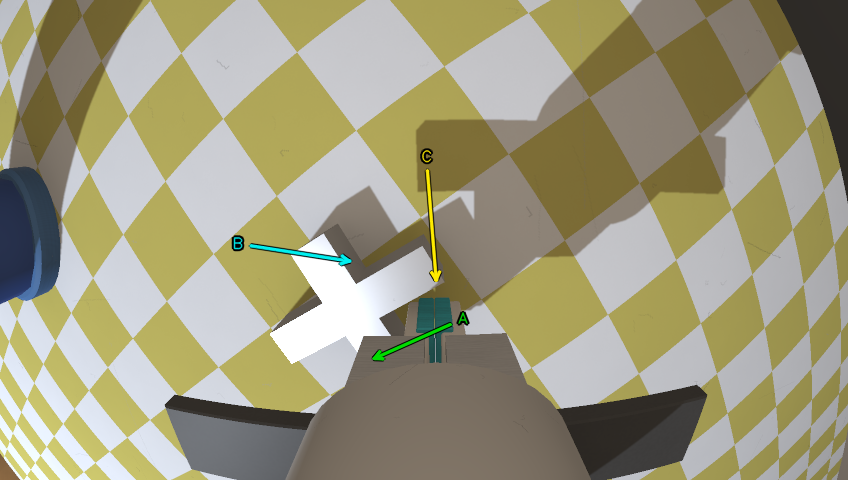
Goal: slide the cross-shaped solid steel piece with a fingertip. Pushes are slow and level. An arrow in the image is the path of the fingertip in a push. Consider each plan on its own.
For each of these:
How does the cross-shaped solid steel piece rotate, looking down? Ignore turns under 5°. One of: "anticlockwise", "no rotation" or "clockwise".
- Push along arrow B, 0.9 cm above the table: clockwise
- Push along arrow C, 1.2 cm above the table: clockwise
